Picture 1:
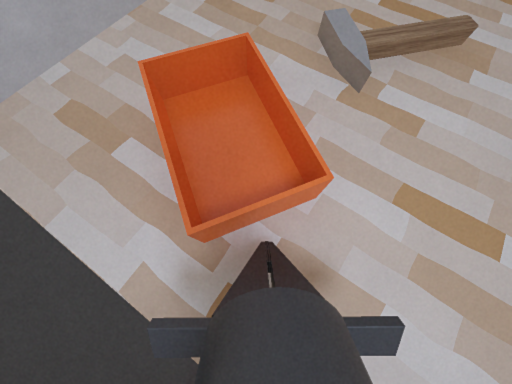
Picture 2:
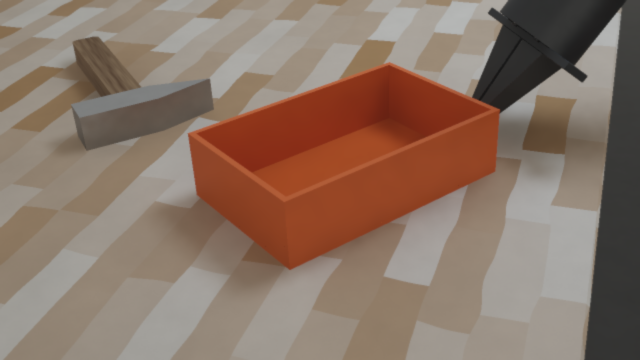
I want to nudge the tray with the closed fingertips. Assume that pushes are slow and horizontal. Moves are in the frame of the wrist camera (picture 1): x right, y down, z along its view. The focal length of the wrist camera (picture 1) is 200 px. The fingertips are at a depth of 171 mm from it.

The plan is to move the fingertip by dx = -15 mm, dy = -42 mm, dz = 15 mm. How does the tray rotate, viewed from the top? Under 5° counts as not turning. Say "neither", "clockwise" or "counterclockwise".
neither

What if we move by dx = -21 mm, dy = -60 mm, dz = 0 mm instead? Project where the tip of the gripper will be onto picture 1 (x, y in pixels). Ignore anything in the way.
[242, 176]

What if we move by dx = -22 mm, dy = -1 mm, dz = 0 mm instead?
[241, 244]

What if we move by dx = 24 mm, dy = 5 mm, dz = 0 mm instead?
[294, 251]
